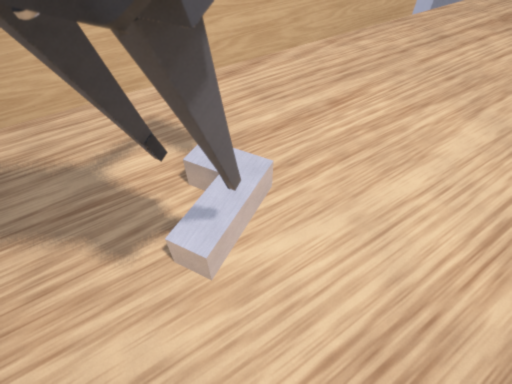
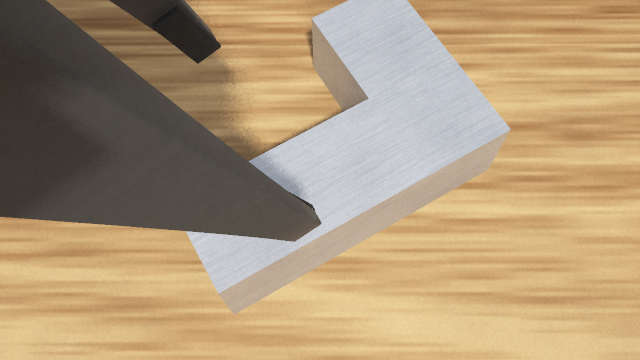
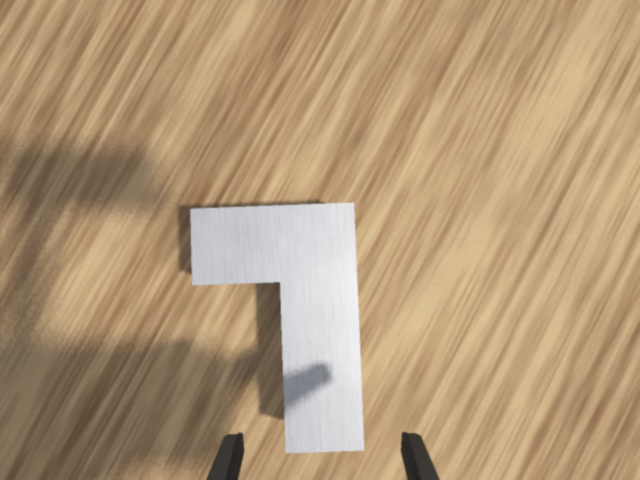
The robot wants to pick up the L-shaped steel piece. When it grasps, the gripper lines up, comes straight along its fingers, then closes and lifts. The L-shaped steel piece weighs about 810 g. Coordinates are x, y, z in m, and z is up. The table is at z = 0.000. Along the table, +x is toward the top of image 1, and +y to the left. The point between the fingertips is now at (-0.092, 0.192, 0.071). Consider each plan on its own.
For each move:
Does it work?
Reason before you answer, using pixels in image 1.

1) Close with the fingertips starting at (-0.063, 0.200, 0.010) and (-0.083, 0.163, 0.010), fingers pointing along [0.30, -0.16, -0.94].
Open fingertips: (203, 202) and (253, 224)
Their height above the table: 0.010 m
Way in: clear.
The fingers overlap it by 0.021 m from their tips.
Width at the pads: 0.029 m
Once gripped, the pads press on it head-on.
Weight: about 810 g
Center of mass: (223, 196)
The pads can hold that.
Answer: Yes

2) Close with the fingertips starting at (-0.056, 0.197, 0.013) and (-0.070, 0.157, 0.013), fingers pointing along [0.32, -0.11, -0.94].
Open fingertips: (208, 193) and (261, 207)
Their height above the table: 0.013 m
Way in: clear.
The fingers overlap it by 0.017 m from their tips.
Width at the pads: 0.030 m
Once gripped, the pads press on it about 5° from head-on.
Weight: about 810 g
Center of mass: (223, 196)
The pads can hold that.
Answer: Yes

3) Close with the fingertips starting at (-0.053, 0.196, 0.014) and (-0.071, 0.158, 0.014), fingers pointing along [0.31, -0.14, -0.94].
Open fingertips: (209, 189) and (260, 207)
Their height above the table: 0.014 m
Way in: clear.
The fingers overlap it by 0.016 m from their tips.
Width at the pads: 0.029 m
Once gripped, the pads press on it head-on.
Weight: about 810 g
Center of mass: (223, 196)
The pads can hold that.
Answer: Yes
